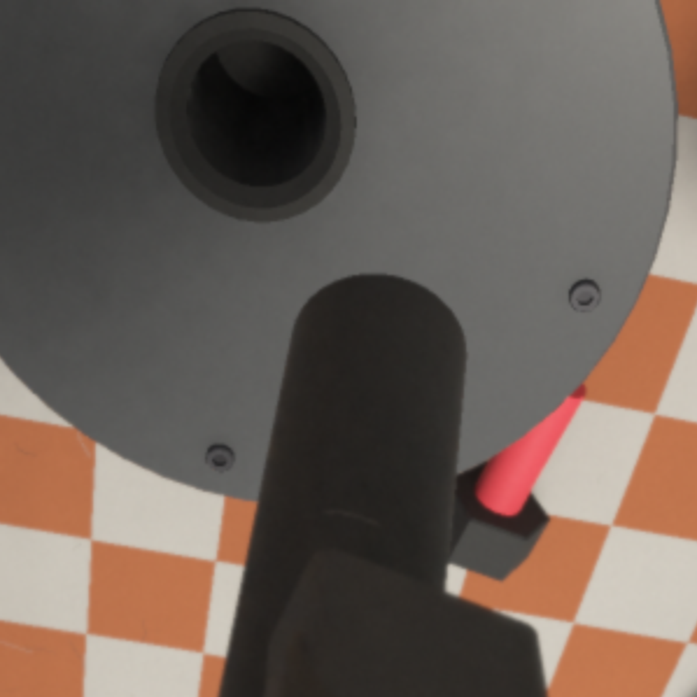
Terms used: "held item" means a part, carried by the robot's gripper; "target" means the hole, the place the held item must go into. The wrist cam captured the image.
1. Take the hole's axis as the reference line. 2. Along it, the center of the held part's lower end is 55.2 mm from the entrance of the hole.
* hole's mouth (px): (255, 122)
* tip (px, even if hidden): (380, 340)
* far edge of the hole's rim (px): (248, 192)
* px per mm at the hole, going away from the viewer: 8.0
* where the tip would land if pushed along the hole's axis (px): (391, 120)
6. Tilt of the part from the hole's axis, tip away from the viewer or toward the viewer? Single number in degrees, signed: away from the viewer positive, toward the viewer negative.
-8
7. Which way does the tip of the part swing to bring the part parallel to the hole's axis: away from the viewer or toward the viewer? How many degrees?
8° away
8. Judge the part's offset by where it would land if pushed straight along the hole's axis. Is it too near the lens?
Yes
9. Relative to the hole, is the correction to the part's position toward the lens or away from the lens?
Away from the lens
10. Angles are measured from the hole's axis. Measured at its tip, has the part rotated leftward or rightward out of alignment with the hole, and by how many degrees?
Rightward, 3°
